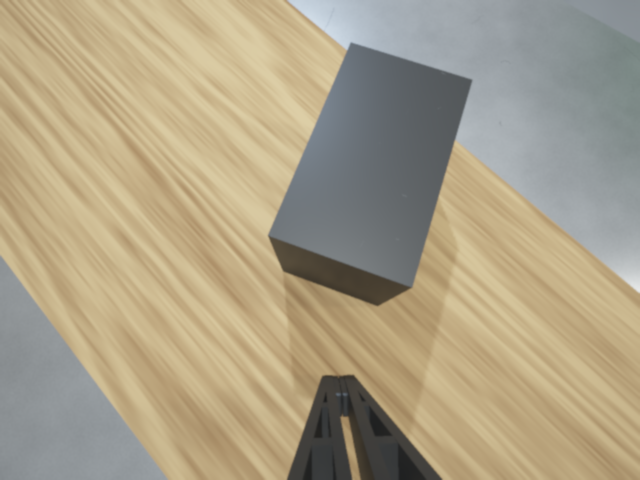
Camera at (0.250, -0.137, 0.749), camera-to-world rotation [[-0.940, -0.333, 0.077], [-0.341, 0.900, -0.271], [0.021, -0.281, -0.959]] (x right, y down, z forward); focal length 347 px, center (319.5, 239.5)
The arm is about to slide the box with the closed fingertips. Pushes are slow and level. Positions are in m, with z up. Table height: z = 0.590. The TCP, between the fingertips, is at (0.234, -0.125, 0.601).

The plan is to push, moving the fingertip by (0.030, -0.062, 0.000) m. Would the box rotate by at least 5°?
Yes

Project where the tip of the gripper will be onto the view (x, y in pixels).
(319, 220)
